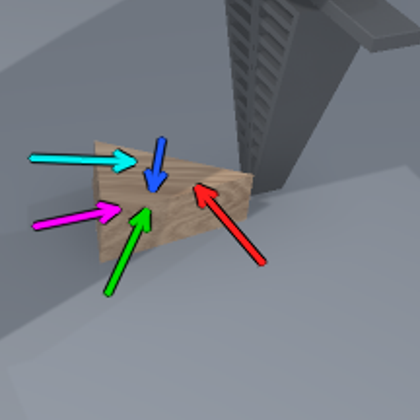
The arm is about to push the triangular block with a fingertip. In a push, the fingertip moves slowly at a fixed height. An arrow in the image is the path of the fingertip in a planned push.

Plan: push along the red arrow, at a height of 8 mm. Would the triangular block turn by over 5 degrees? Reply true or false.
true
